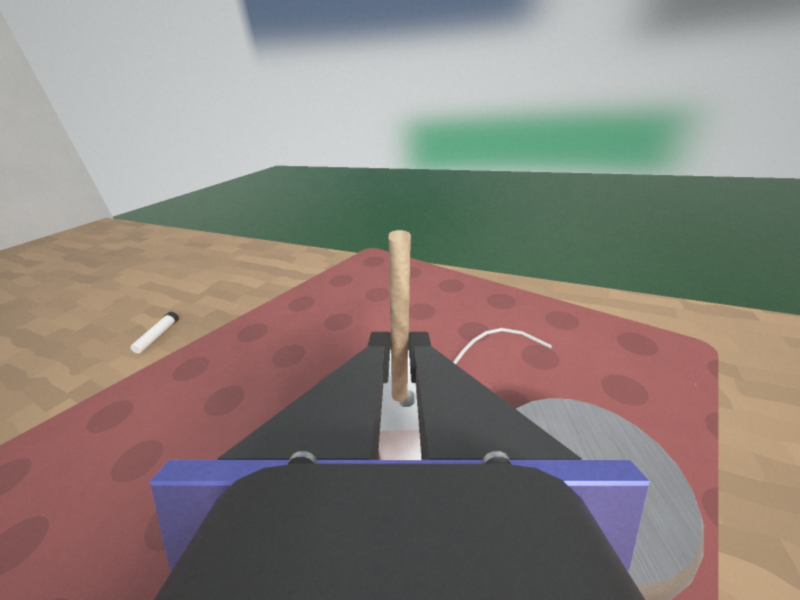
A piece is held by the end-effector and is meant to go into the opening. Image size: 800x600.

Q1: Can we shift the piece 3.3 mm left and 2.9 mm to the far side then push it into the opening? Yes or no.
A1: No. That move goes the wrong way. Tilt the piece's tail end 4 deg left, pivoting on its tip. Move the piece 3.3 mm right and 2.9 mm to the far side. Then push it straight in.
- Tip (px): (399, 392)
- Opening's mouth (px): (406, 397)
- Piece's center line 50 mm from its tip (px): (399, 311)
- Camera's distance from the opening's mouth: 18.1 cm
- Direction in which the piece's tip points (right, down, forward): [0.00, 0.85, 0.53]
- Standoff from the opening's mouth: 7.1 mm
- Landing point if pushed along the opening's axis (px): (400, 402)
